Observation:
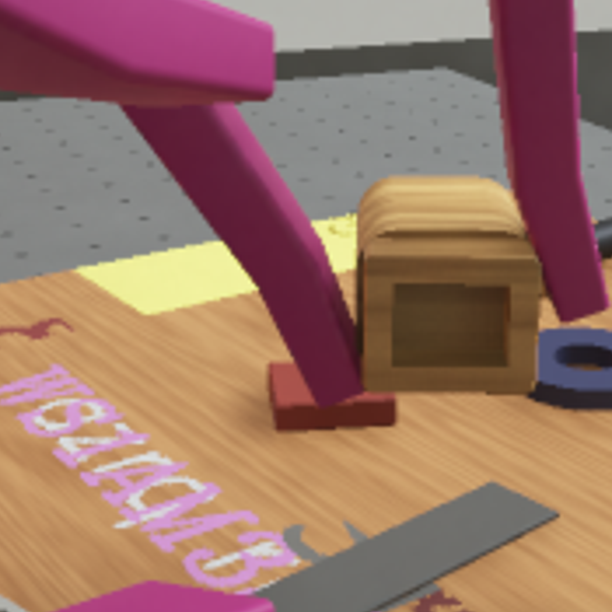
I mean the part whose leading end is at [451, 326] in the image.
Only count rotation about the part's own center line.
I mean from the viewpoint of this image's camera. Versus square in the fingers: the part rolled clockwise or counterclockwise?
Clockwise
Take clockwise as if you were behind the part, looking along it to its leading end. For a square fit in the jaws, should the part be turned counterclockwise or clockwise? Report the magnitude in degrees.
20° clockwise
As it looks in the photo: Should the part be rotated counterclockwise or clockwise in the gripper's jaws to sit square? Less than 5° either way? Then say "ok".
Counterclockwise
